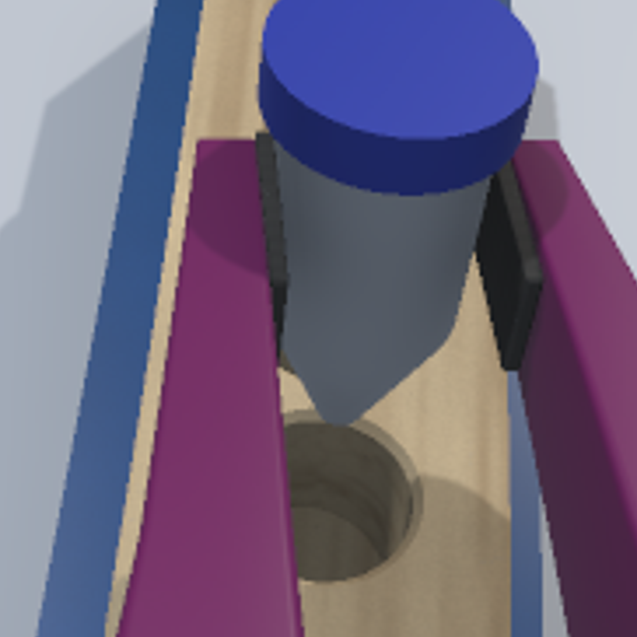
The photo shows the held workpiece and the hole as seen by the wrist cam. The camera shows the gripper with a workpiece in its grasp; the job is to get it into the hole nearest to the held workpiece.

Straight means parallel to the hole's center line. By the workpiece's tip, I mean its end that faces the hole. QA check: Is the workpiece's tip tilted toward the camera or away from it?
The tip is tilted 5° toward the camera.
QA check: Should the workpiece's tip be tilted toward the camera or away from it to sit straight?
The tip should be tilted 5° away from the camera.
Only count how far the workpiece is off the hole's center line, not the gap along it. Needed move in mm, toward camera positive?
6 mm
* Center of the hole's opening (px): [321, 494]
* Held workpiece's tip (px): [339, 407]
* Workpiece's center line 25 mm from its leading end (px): [361, 287]
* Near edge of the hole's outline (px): [301, 575]
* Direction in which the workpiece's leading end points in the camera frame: [-0.01, 0.79, 0.62]
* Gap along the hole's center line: 14 mm
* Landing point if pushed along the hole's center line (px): [327, 457]
